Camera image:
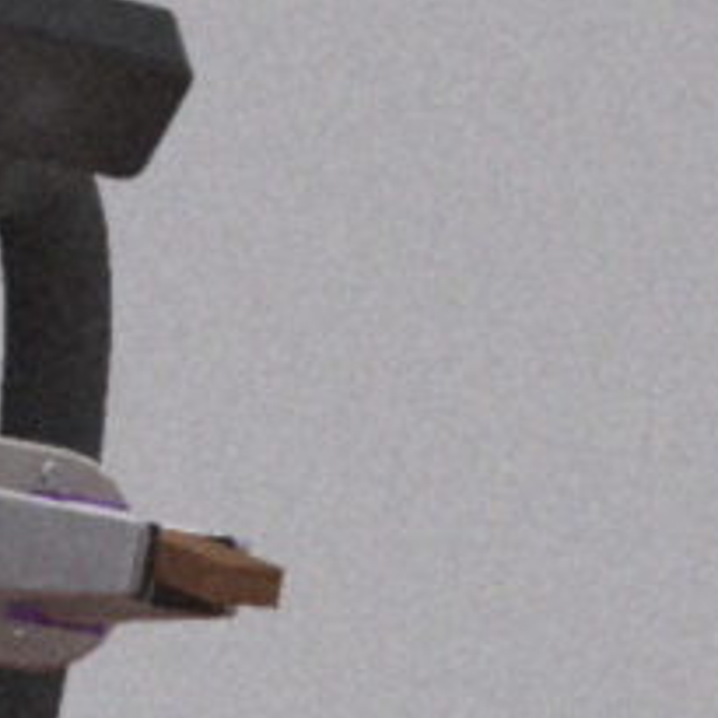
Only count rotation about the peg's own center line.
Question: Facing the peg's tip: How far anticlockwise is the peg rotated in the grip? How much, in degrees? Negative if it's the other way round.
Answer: +5
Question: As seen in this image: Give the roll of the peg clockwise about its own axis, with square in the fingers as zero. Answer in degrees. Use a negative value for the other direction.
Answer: -5
